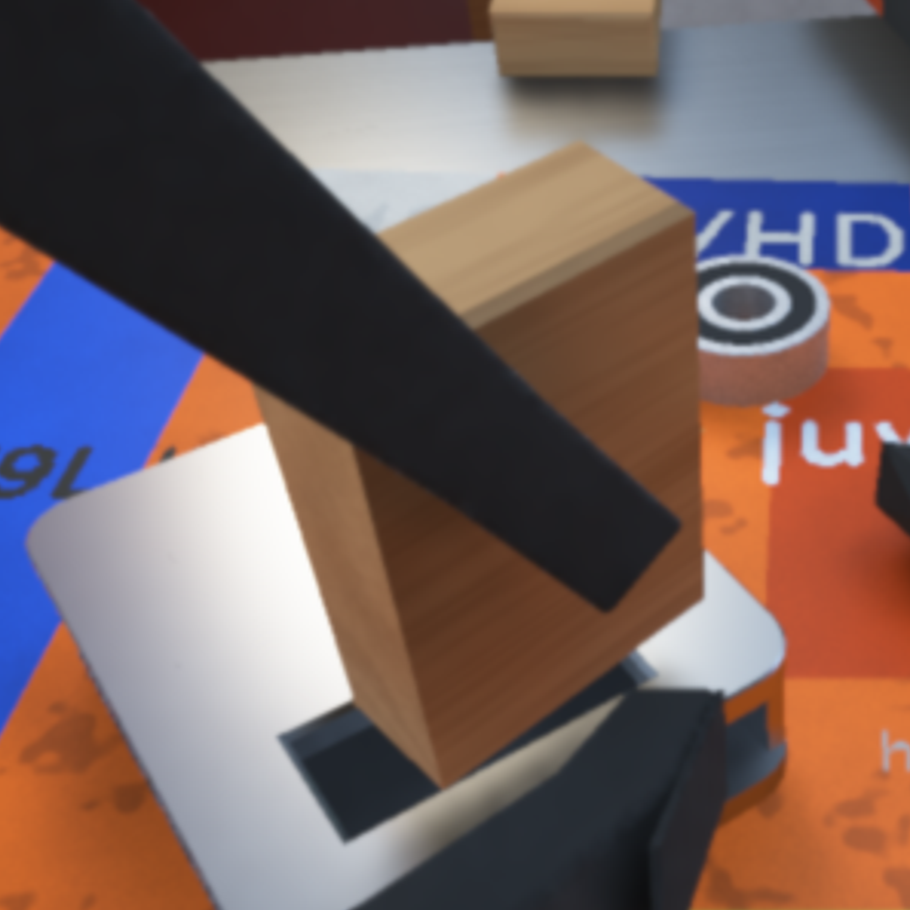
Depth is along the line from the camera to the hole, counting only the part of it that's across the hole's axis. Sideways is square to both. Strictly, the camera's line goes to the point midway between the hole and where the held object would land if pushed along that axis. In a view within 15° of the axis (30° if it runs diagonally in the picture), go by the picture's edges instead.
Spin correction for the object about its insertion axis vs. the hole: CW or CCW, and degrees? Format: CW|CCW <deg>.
CW 9.4
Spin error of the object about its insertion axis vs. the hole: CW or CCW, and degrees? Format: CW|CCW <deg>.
CCW 9.4
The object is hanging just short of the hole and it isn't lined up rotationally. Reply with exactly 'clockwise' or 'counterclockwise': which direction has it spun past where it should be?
counterclockwise
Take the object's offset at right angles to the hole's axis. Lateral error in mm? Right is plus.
9.1 mm
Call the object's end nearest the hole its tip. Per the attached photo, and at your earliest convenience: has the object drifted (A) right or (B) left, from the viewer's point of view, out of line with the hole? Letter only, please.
A
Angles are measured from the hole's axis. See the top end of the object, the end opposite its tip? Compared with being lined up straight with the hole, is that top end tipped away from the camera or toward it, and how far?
Toward the camera, 3.9 degrees.
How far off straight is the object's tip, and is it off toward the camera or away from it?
3.9°, away from the camera
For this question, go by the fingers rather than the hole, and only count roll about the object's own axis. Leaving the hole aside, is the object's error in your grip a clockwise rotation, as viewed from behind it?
No
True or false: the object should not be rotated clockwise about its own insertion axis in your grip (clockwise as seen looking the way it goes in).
False
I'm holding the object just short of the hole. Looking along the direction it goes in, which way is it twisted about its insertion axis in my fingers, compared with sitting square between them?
Counterclockwise
